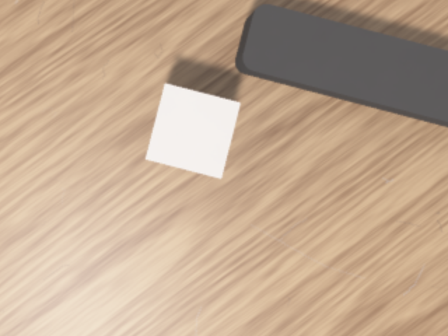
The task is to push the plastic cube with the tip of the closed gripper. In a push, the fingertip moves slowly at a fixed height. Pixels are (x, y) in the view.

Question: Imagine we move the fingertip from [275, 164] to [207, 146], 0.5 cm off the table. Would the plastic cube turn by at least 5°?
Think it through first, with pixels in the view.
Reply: In the view, it goes mostly left.
The center of mass is at [190, 129].
The push's line passes below the center of mass.
Pushing left, below the center of mass, turns it clockwise.
Answer: Yes
